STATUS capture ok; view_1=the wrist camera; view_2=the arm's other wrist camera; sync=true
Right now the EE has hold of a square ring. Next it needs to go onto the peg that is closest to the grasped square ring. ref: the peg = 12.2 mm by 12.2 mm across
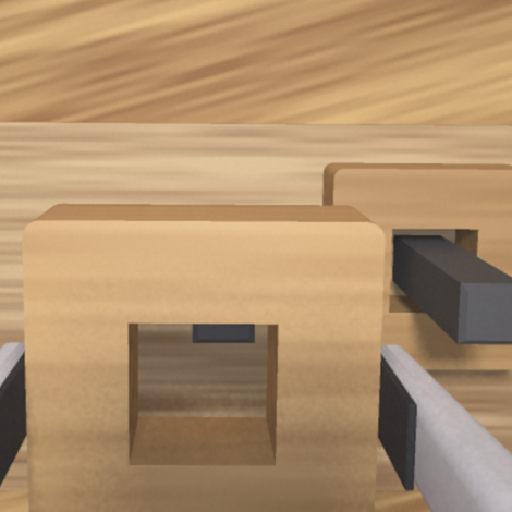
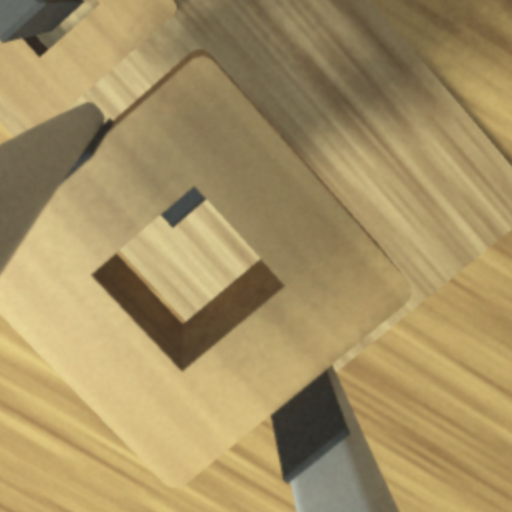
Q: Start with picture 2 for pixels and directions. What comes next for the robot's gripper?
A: It's lined up and straight, so push it straight on.
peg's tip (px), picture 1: (224, 314)
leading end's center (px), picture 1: (202, 355)
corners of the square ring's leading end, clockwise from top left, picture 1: (46, 203), (360, 205), (350, 499), (52, 498)
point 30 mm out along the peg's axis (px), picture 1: (229, 373)
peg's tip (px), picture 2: (175, 190)
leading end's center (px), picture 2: (188, 243)
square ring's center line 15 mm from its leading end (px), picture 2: (188, 278)
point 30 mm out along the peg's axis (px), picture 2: (171, 242)
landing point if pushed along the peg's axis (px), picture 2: (188, 204)
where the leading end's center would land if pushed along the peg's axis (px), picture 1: (202, 314)
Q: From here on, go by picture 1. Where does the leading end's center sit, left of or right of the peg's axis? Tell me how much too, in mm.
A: left, 4.1 mm
